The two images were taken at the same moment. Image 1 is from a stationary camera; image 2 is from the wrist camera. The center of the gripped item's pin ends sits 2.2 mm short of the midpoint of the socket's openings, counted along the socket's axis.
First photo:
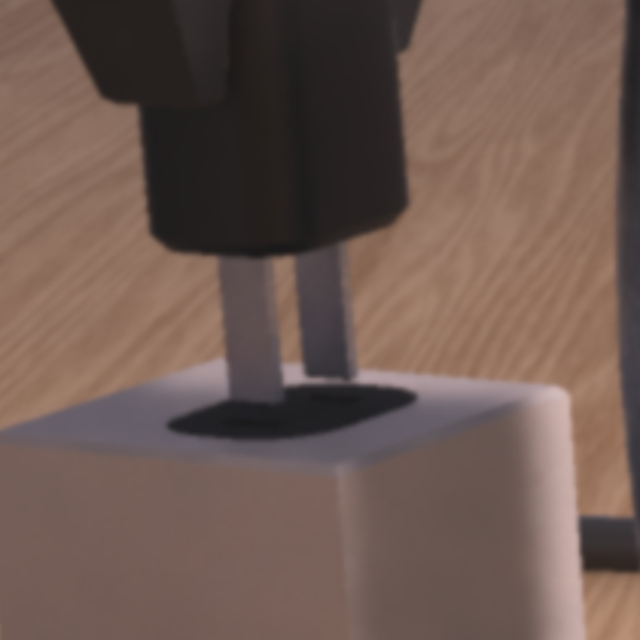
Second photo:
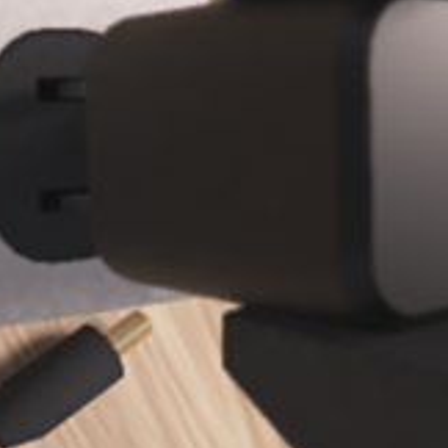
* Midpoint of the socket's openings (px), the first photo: (293, 410)
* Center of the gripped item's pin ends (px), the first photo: (294, 390)
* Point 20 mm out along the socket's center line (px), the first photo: (278, 225)
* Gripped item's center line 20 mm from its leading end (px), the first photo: (278, 205)
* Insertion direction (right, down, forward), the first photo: [0.06, 0.96, 0.26]
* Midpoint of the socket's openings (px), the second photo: (68, 145)
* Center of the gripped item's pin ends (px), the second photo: (81, 145)
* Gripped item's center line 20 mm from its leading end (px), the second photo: (188, 147)
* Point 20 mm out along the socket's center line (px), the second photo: (171, 146)
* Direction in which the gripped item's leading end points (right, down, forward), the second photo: [-0.54, -0.02, 0.84]
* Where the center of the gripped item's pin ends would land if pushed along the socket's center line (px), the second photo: (72, 145)
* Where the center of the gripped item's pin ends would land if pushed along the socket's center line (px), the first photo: (296, 410)
